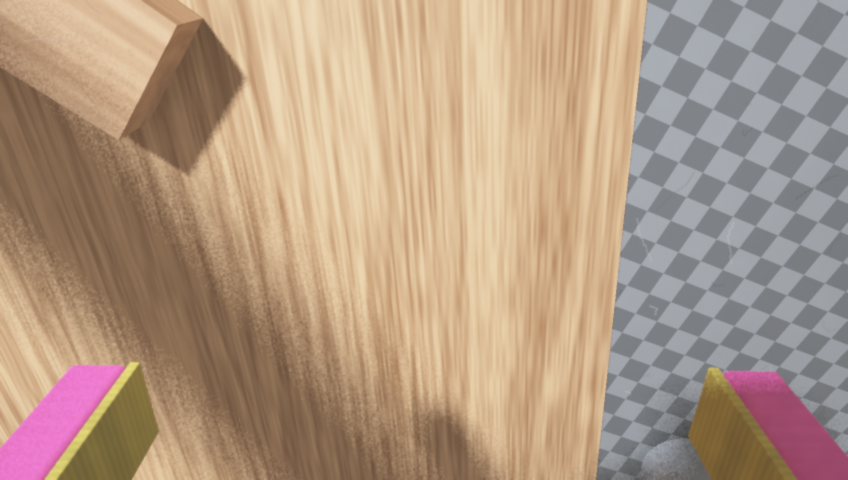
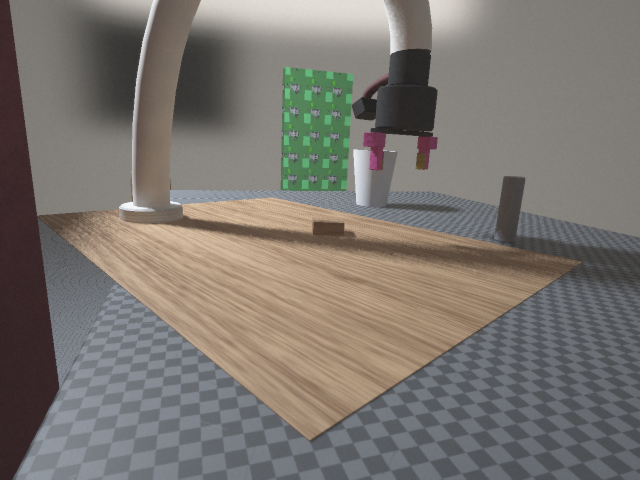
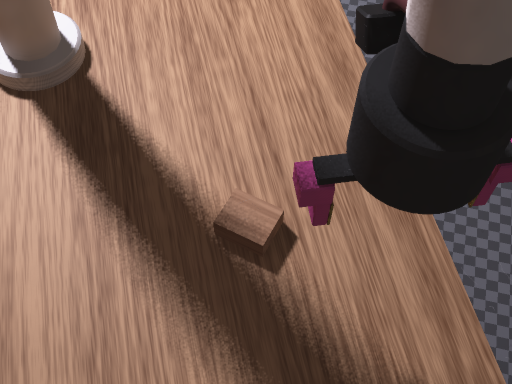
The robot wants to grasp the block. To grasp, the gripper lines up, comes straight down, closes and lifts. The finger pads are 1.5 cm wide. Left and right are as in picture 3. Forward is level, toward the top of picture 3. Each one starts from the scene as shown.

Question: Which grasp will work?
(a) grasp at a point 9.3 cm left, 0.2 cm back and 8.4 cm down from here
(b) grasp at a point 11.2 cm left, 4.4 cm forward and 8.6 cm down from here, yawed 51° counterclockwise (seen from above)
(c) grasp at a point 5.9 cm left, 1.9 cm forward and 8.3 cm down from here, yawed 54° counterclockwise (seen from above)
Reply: (b)

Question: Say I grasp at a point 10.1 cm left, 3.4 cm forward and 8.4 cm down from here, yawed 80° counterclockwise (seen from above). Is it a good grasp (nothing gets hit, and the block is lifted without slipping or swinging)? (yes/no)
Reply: yes

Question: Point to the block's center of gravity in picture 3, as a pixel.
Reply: (249, 222)

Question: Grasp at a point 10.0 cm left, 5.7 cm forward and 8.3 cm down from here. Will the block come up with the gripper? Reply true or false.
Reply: false

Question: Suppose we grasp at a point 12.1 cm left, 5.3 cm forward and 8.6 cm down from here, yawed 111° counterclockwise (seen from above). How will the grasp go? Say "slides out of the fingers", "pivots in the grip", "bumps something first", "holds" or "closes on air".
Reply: bumps something first

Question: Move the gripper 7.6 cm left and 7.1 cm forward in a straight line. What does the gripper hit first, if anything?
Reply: Nothing

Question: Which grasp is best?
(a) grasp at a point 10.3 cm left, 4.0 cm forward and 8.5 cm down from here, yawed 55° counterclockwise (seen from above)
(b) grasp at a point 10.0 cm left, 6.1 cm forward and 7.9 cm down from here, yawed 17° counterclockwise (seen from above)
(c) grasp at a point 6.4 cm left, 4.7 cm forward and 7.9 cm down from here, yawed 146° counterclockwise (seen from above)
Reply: (a)

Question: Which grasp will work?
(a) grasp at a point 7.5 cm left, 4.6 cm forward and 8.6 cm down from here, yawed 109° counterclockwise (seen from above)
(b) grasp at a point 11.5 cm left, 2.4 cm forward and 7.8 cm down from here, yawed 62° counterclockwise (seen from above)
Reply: (b)

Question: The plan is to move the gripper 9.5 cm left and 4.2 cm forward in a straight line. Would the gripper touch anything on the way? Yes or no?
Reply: No

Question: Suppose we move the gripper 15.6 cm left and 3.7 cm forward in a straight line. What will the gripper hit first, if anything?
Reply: Nothing

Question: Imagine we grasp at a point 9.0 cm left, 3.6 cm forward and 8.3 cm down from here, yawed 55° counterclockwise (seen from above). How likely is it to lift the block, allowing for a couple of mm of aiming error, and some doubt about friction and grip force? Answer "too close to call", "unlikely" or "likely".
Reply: likely
